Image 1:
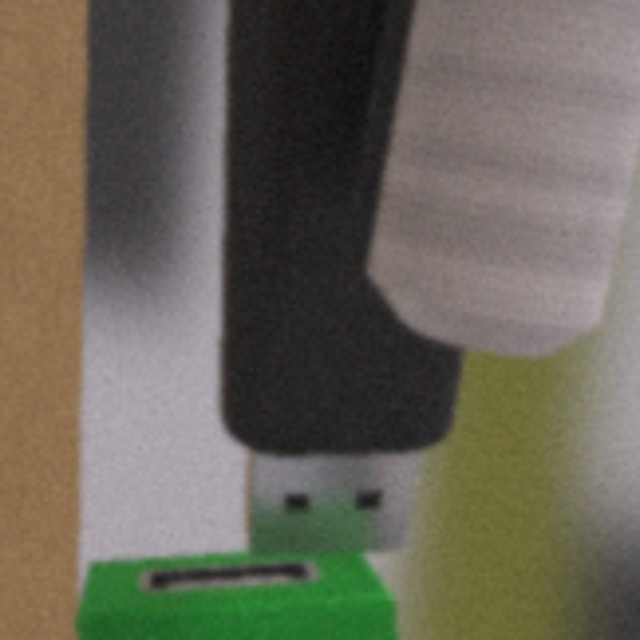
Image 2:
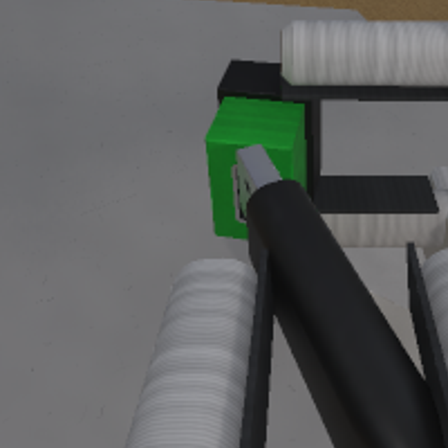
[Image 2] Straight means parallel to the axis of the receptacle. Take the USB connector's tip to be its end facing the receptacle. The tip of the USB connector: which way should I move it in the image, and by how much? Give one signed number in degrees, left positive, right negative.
-30°
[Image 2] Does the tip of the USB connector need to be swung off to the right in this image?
Yes.
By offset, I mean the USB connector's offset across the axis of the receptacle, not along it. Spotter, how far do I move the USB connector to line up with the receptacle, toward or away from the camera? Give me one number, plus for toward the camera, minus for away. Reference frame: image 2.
-7.4 mm
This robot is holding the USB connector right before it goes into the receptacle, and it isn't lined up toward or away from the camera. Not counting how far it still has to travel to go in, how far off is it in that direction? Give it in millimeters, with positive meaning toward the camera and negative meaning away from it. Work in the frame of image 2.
+7.4 mm
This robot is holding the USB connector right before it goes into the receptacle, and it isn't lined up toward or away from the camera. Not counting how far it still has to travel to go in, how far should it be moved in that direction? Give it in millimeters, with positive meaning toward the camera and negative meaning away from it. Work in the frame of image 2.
-7.4 mm
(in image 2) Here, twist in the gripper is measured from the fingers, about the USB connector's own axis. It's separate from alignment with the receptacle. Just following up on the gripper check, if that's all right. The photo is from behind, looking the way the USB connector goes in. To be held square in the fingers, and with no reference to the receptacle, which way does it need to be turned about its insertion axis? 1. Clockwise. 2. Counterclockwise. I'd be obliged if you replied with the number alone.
2
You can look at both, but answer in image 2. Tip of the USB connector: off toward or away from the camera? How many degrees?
Away, 13°
